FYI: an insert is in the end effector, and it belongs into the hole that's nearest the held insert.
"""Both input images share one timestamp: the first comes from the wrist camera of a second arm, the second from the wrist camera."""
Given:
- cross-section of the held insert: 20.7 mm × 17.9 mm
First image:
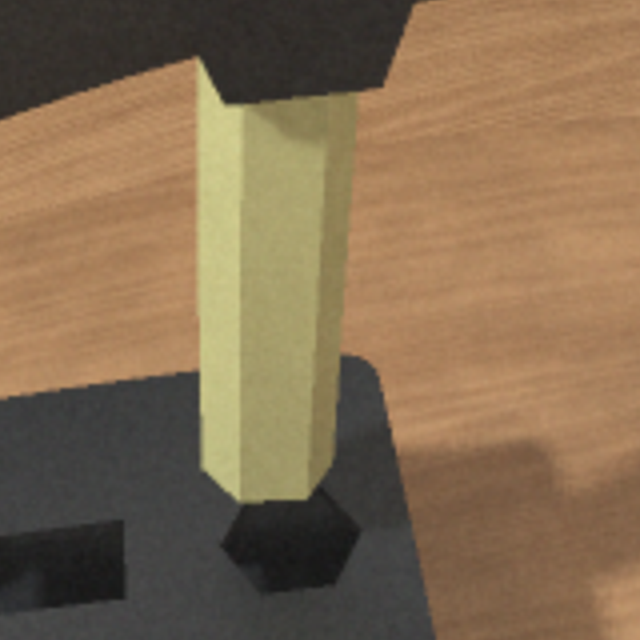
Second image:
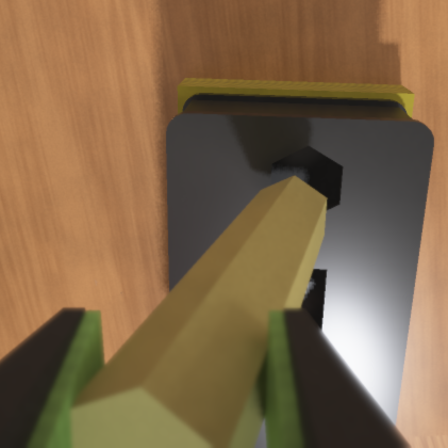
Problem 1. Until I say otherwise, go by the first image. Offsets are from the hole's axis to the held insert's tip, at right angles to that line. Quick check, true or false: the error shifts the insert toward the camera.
False

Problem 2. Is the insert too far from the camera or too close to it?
Too far from the camera, by 4.5 mm.

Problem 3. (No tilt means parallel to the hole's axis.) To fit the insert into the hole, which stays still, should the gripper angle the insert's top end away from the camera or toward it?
Angle the top end 14 degrees toward the camera.

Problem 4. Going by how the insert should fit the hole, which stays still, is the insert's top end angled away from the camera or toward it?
The top end is angled 14 degrees away from the camera.

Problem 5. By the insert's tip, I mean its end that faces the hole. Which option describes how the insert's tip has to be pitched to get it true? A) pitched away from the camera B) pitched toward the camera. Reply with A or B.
A

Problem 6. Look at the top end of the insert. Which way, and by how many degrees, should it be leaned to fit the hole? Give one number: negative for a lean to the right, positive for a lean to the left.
+5°

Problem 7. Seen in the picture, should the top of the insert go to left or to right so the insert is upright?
left

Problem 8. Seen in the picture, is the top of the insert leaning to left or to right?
right

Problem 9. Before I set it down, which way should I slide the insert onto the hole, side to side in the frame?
Right

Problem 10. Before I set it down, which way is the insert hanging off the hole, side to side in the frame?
Left
